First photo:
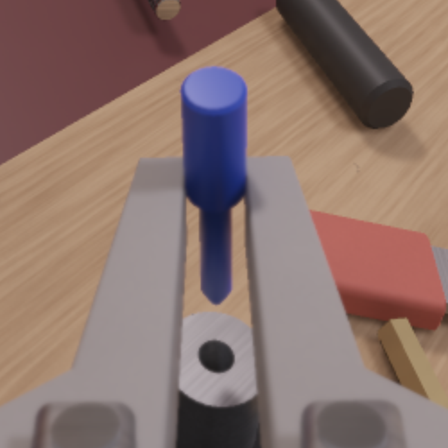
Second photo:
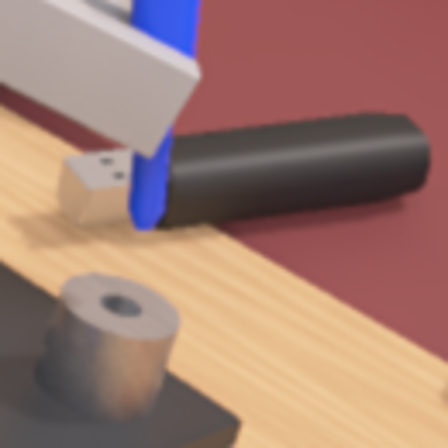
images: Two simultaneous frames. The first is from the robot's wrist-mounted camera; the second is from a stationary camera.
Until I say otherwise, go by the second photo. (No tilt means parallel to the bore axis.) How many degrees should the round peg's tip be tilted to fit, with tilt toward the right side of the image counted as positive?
-11°

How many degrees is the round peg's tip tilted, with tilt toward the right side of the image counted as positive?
11°

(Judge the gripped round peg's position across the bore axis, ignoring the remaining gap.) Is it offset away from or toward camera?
Away

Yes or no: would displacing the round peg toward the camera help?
Yes

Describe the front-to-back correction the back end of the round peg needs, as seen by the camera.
Leaning toward the camera

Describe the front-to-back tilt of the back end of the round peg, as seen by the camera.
Leaning away from the camera
